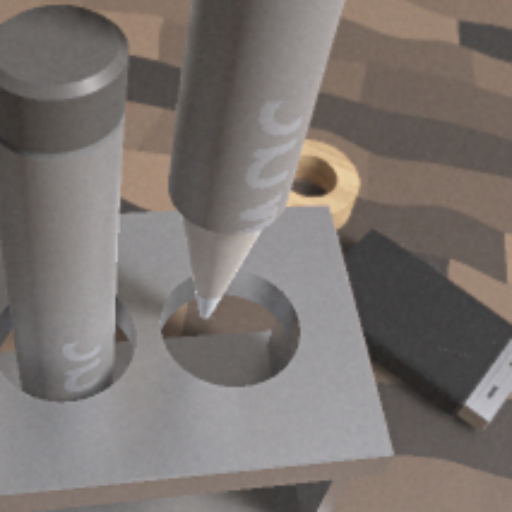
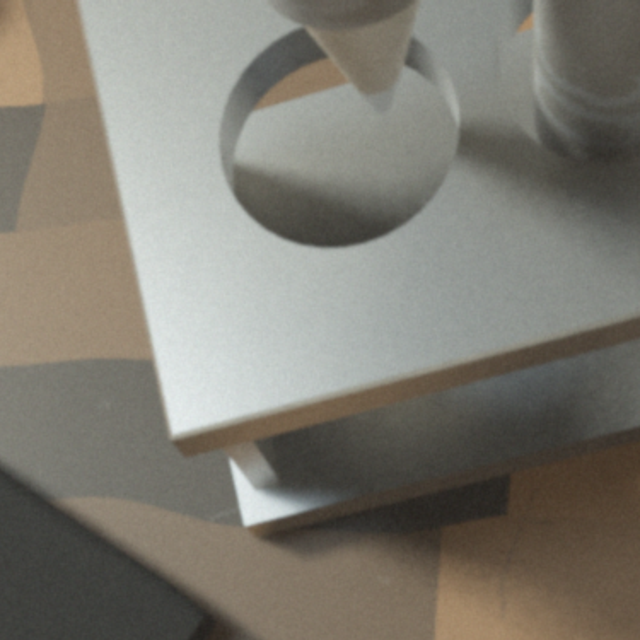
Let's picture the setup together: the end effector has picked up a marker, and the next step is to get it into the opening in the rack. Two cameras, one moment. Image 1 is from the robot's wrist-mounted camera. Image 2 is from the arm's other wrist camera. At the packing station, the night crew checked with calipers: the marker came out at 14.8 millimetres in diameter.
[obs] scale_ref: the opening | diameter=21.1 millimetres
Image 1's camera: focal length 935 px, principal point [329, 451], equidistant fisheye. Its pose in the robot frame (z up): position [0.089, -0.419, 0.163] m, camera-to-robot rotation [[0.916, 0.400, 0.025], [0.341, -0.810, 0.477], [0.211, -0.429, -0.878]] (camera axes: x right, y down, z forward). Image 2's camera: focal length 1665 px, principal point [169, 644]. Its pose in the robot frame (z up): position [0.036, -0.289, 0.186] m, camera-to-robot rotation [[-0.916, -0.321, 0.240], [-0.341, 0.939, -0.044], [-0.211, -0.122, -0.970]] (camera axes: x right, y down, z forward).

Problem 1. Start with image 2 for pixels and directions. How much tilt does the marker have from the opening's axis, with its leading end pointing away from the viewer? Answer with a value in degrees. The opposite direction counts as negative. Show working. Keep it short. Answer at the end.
If it were straight, the marker would be seen about 25° from end-on
It's seen about 25° from end-on
Its top leans 25 - 25 = 0°
Final answer: 0
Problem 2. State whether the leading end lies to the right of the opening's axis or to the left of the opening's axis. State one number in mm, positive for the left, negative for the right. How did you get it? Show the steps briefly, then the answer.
Leading end at [382, 106], opening at [337, 132]
Gap along the axis ≈ 3.0 mm
Pushed straight in, it lands at [385, 121]
Its miss has a component of 49.0 px to the right
Scale that way ≈ 11.65 px/mm
Offset = 49.0 / 11.65 = 4.2 mm
Final answer: -4.2
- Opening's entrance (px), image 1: [230, 325]
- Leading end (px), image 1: [204, 314]
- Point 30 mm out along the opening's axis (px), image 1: [261, 193]
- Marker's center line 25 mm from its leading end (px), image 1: [225, 203]
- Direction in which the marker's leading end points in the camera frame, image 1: [-0.21, 0.43, 0.88]
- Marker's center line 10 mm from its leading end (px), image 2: [371, 51]
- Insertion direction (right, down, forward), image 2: [0.21, 0.12, 0.97]
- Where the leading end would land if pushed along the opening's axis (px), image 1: [202, 325]
